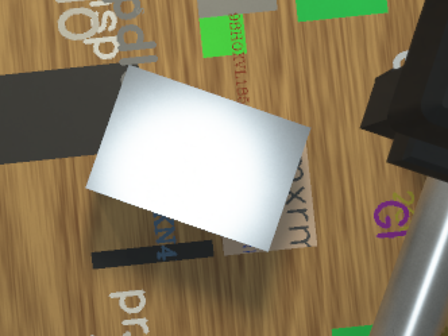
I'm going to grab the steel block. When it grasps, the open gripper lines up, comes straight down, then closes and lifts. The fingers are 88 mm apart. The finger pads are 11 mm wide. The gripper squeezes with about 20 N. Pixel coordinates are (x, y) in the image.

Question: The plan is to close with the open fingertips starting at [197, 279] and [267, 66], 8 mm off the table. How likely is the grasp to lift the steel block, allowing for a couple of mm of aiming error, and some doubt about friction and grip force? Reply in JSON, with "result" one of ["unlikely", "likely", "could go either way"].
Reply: {"result": "likely"}
